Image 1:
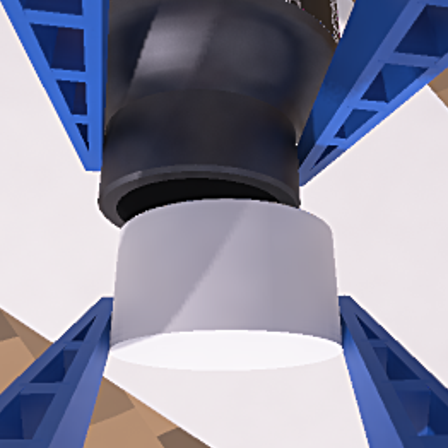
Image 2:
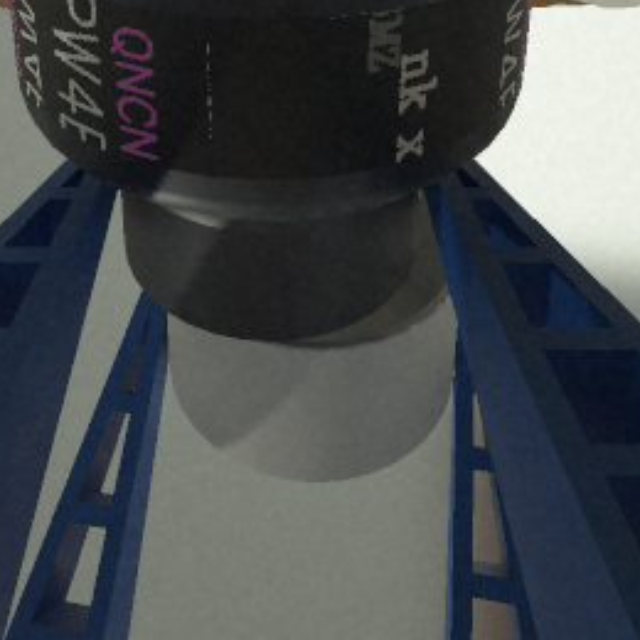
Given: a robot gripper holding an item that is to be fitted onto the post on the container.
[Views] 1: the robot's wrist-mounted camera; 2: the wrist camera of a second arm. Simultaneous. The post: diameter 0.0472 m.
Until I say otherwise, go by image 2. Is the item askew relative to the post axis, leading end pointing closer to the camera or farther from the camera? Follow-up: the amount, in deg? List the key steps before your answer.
Leading end at (312, 229)
20 mm back along its center line: (311, 321)
If it were straight, that would be at (311, 321)
The difference has a component of 0.0 px closer to the camera
At about 4.39 px/mm, that's 0.0 / 4.39 = 0.0 mm
Its back end leans asin(0.0 / 20) = 0° that way
So: 0 deg

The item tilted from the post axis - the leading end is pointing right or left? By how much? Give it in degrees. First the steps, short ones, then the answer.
Leading end at (312, 229)
20 mm back along its center line: (311, 321)
If it were straight, that would be at (311, 321)
The difference has a component of 0.0 px right
At about 5.62 px/mm, that's 0.0 / 5.62 = 0.0 mm
Its back end leans asin(0.0 / 20) = 0° that way
So: 0 deg

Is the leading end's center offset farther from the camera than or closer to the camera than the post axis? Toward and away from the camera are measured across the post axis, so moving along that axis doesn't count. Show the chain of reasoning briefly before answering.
Image 2: leading end at (312, 229), post at (270, 229)
Image 1: leading end at (226, 239), post at (199, 212)
Let g be the gap along the axis, d the offset away from image 2's camera, and s the offset to the right in image 2
s ≈ 7.0 mm
In image 2 it looks -0.1 mm out along the axis: 0.77 g - 0.64 d + 0.02 s = -0.1
In image 1 it looks 6.3 mm out along the axis: 0.93 g + 0.37 d + 0.04 s = 6.3
Solving: g = 4.3 mm, d = 5.5 mm
So: Farther
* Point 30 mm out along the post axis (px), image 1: (197, 346)
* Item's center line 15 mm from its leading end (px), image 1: (226, 302)
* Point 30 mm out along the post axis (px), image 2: (270, 370)
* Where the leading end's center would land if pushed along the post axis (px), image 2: (313, 208)
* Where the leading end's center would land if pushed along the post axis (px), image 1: (226, 222)
